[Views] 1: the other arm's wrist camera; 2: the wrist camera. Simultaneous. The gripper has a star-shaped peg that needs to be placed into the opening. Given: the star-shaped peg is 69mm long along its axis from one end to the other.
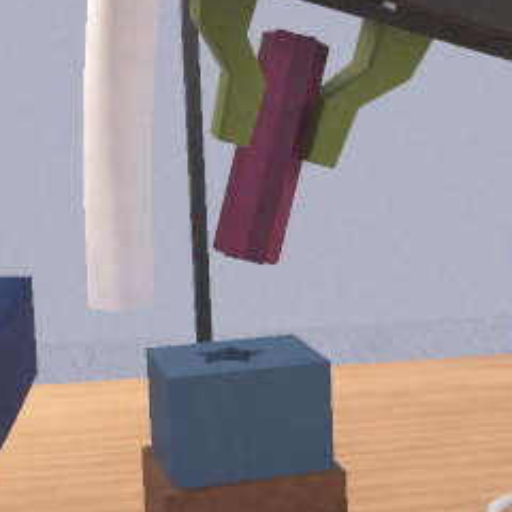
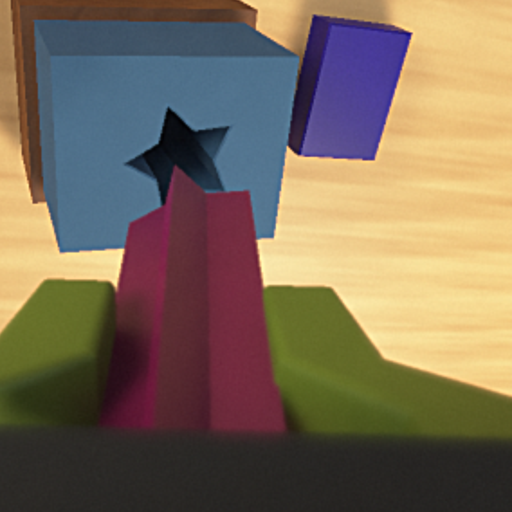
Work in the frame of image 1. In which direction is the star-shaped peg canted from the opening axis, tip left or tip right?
Left
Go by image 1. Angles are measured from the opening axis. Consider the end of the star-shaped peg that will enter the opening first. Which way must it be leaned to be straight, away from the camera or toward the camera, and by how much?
Away from the camera, 4°
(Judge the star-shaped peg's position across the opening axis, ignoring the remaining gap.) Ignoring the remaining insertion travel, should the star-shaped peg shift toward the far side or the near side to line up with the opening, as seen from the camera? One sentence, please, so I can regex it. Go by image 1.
It should shift toward the near side.
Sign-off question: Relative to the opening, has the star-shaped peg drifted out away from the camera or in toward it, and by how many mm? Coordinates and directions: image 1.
Out away from the camera, 1.0 mm
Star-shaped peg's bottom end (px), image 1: (244, 258)
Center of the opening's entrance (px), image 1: (229, 354)
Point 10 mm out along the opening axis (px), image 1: (227, 322)
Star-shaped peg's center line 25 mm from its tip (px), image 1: (263, 177)
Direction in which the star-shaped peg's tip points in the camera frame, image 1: [-0.23, 0.97, 0.05]
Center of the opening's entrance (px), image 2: (183, 161)
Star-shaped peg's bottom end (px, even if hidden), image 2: (194, 222)
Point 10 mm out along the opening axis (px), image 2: (196, 180)
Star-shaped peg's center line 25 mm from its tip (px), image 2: (193, 298)
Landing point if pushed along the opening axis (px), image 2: (155, 161)
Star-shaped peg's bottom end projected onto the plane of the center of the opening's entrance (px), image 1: (248, 352)
